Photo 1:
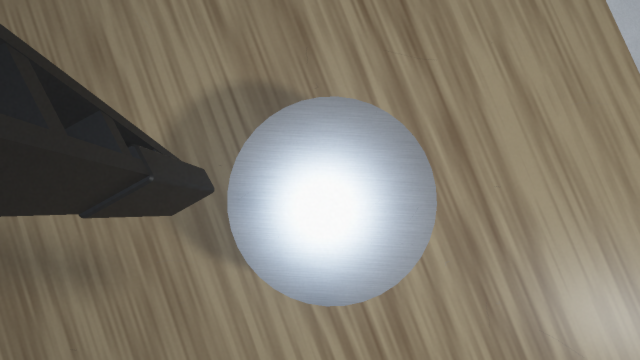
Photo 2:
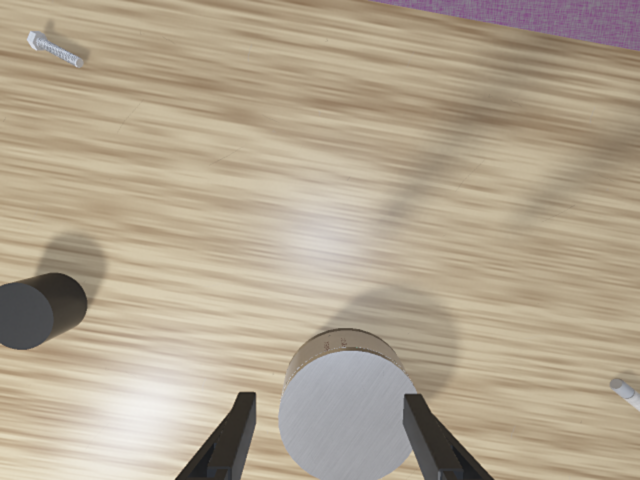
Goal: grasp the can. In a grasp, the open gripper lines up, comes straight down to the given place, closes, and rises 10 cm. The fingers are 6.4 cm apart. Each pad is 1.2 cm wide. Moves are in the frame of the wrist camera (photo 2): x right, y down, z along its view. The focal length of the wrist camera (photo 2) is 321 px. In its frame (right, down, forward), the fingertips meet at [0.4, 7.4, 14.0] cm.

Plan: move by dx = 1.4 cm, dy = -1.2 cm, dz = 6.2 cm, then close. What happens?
It slips out as the fingers close.

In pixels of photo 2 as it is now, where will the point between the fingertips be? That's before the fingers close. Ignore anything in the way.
[349, 337]

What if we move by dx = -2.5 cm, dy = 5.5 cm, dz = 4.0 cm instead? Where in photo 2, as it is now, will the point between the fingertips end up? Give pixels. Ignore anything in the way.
[282, 469]

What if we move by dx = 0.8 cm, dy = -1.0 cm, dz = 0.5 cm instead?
[346, 379]

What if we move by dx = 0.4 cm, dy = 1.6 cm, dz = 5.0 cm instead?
[334, 391]

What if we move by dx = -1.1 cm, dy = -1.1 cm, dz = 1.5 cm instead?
[305, 368]

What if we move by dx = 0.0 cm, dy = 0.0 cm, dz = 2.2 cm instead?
[328, 385]

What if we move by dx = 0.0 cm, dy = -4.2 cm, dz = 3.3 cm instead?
[328, 298]

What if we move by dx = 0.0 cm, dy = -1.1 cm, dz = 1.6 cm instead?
[328, 367]

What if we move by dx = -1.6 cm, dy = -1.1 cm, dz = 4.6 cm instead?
[299, 347]
